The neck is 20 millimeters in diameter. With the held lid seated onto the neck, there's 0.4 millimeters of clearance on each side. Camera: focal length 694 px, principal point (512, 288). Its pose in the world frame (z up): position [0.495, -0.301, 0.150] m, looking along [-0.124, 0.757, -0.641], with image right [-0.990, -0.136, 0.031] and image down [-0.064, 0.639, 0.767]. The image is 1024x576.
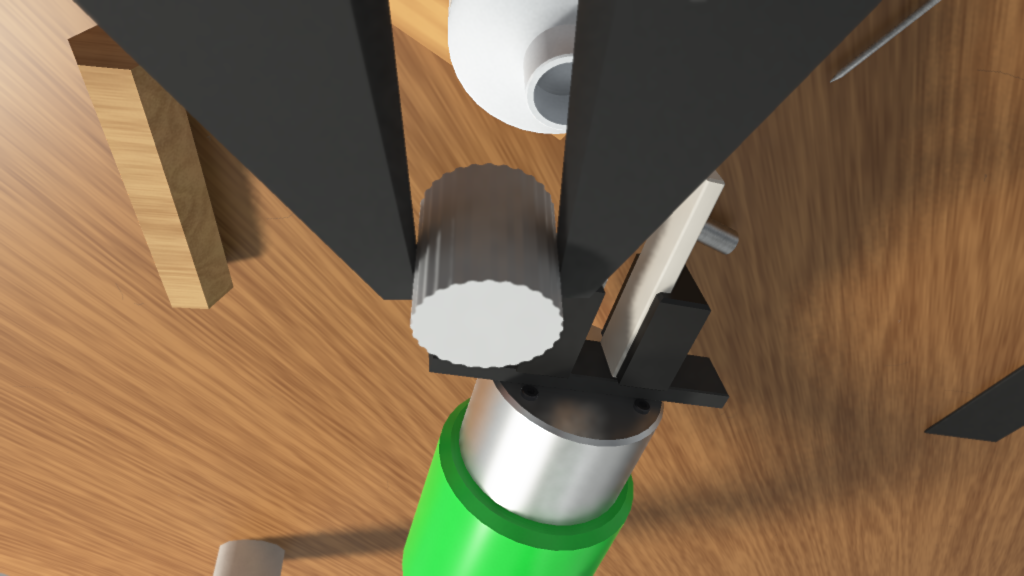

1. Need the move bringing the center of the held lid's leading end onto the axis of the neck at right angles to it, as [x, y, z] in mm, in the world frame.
[-18.4, -3.6, 0.0]
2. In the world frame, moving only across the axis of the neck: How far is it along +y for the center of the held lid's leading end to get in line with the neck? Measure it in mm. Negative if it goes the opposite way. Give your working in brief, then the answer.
Move right ≈ 18.8 mm, along [-0.98, -0.22, 0.00]
Move farther from the camera ≈ 0.5 mm, along [-0.22, 0.98, 0.00]
y: 18.8 × -0.22 + 0.5 × 0.98 = -3.6 mm
=> -3.6
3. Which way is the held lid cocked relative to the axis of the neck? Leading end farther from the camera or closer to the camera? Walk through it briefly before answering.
If it were straight, the held lid would be seen about 44° from end-on
It's seen about 46° from end-on
Its tail end leans 46 - 44 = 2° farther from the camera, so its leading end points closer to the camera
=> closer
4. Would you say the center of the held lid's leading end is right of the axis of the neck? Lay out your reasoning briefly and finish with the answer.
Leading end at (487, 213), neck at (569, 94)
Gap along the axis ≈ 36.3 mm
Pushed straight on, it lands at (486, 100)
Its miss has a component of 84.2 px left
Scale that way ≈ 4.48 px/mm
Offset = 84.2 / 4.48 = 18.8 mm
=> no
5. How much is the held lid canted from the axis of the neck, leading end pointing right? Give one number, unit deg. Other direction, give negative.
1
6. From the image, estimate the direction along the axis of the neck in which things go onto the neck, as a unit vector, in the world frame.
[0.00, 0.00, -1.00]
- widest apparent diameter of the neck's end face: 87 px
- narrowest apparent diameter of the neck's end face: 72 px
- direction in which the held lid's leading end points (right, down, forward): [-0.02, -0.79, 0.61]
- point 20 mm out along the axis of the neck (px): (578, 152)
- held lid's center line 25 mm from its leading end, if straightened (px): (488, 318)
